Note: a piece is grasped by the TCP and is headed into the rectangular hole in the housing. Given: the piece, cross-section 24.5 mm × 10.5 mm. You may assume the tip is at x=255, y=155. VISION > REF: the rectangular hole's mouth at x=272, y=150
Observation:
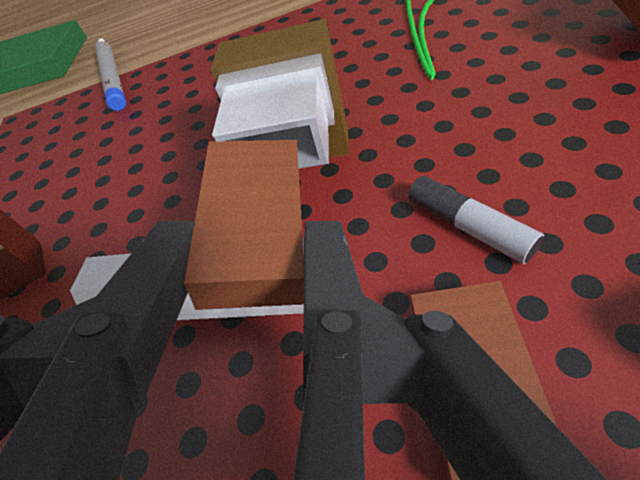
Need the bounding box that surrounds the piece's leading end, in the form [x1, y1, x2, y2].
[208, 139, 297, 171]
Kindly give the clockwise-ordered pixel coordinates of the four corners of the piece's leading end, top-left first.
x=208, y=141, x=296, y=139, x=297, y=168, x=215, y=171
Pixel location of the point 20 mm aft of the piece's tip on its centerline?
x=252, y=204
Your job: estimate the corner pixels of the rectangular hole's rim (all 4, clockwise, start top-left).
x=222, y=140, x=309, y=124, x=319, y=159, x=239, y=173
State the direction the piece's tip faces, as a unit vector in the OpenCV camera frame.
[-0.08, -0.77, 0.64]
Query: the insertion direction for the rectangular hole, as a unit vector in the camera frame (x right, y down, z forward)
[-0.01, -0.79, 0.61]
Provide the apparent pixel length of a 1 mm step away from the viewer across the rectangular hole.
2.4
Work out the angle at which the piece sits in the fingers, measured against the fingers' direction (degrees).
19°
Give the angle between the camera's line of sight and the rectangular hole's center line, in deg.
40°
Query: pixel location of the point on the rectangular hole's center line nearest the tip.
x=269, y=173
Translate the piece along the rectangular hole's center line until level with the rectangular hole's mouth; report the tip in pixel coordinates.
x=258, y=132
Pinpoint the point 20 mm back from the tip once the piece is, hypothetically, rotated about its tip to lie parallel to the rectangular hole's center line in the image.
x=247, y=206
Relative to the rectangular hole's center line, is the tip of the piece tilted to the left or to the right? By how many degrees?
Left, 4°
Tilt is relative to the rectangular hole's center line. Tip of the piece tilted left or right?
Left
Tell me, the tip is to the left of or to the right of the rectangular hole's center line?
Left
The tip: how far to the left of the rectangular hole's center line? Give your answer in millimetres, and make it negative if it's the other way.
5
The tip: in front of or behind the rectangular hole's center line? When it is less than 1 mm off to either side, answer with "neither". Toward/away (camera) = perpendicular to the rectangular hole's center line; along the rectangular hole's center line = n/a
In front
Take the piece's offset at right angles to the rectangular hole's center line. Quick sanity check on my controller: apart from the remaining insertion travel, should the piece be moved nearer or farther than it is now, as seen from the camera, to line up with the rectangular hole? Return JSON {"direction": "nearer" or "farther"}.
{"direction": "farther"}
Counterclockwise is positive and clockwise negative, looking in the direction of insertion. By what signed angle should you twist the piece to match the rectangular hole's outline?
+14°
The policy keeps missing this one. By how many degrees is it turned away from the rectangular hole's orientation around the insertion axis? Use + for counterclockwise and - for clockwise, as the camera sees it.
-14°
